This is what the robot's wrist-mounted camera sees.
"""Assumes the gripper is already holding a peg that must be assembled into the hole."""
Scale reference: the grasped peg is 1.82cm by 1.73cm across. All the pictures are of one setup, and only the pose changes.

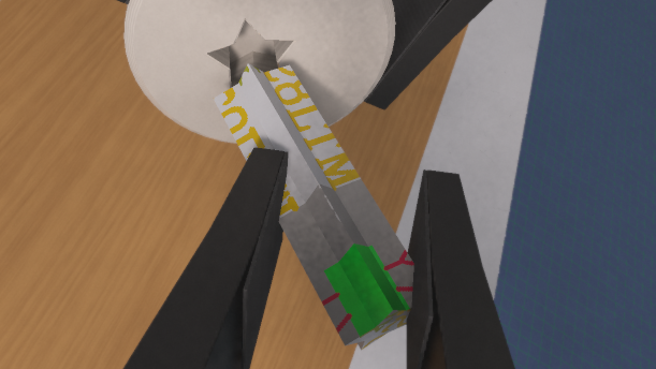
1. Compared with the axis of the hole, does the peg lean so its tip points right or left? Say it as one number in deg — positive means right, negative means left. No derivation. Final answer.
-19
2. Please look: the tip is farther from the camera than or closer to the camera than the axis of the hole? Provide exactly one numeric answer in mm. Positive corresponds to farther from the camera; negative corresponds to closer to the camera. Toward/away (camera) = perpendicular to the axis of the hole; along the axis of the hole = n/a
2.4
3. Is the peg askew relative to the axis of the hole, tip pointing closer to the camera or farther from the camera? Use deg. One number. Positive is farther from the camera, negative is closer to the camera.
-16

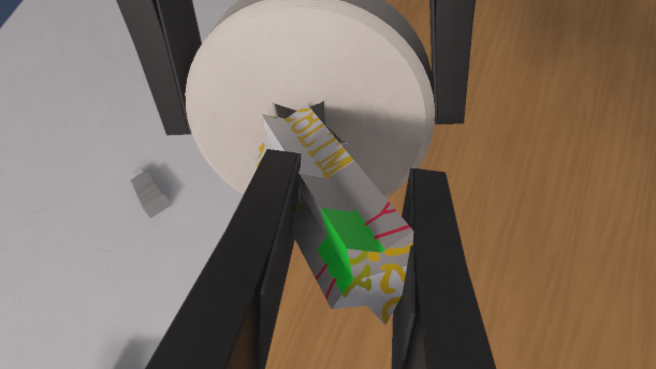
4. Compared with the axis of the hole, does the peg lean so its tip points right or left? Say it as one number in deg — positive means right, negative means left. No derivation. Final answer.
-22
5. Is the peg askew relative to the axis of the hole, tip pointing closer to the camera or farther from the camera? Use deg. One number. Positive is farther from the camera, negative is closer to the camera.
13

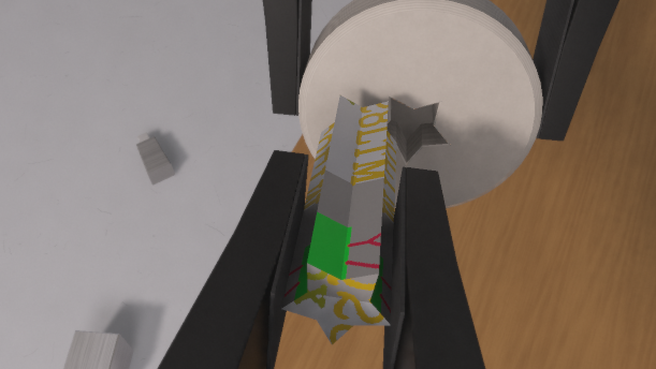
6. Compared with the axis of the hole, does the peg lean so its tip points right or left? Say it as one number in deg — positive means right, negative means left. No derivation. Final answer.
0
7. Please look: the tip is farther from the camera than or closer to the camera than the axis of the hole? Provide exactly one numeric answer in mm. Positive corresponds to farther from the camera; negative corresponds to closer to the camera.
-6.1
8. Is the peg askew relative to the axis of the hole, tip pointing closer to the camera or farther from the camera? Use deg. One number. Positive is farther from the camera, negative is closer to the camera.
0

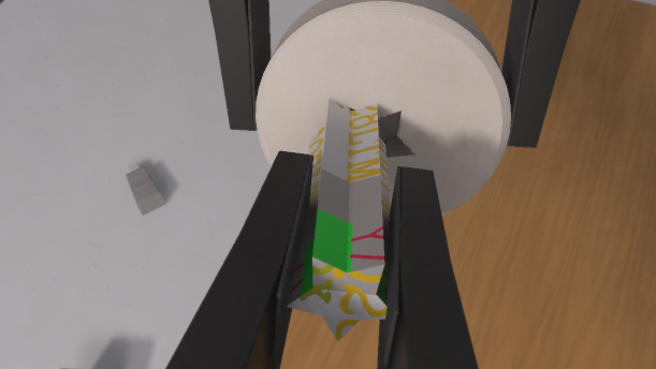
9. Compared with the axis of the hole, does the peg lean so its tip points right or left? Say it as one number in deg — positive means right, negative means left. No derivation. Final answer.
-3
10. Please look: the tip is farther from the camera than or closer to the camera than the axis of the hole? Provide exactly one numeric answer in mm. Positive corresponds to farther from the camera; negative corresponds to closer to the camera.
-2.4
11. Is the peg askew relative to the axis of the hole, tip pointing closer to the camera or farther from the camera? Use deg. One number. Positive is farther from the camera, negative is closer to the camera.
0

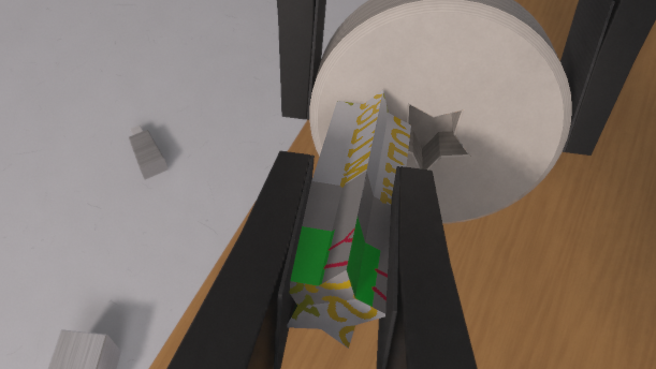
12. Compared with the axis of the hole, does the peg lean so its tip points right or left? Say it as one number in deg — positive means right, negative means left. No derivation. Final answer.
4
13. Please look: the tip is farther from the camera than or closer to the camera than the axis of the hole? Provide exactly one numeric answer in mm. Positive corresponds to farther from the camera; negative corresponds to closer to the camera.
-4.5
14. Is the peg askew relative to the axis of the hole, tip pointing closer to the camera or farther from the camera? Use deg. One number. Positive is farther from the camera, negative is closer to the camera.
-2

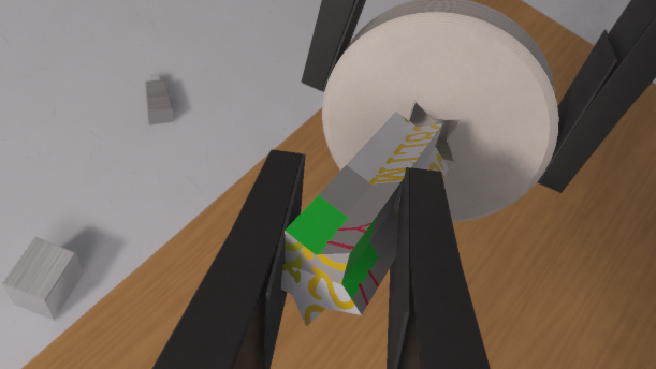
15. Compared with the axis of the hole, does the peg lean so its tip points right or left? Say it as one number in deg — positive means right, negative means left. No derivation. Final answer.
10
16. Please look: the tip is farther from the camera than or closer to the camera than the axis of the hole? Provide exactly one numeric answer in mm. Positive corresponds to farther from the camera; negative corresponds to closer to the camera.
-5.7
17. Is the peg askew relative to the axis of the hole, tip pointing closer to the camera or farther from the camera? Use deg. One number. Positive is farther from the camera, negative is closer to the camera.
2

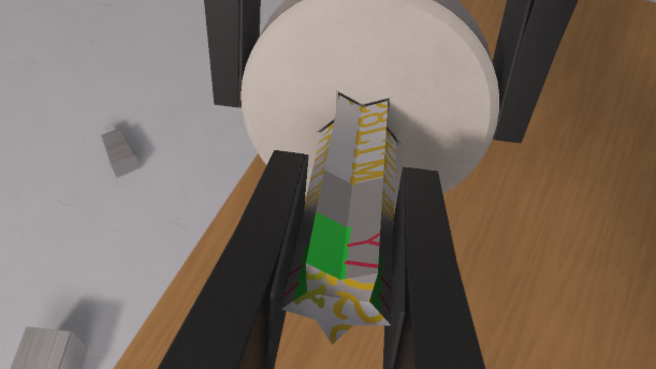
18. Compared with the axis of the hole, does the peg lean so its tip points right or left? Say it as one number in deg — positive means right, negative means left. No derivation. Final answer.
0
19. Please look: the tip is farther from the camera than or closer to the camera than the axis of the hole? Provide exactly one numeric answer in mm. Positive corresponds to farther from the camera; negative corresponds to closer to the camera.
0.0
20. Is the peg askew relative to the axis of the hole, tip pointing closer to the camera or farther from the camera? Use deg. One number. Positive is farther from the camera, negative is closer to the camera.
0

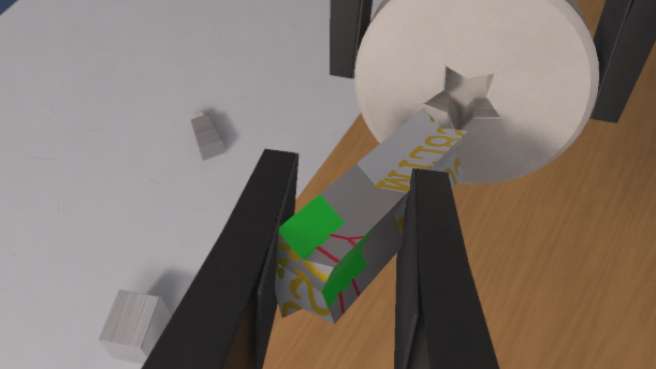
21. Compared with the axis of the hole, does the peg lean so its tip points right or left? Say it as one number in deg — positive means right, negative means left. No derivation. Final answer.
19
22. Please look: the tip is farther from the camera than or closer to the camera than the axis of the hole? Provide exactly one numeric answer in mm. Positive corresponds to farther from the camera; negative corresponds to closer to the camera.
1.9
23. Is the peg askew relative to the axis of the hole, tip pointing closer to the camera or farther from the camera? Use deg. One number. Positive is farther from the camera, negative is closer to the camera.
3
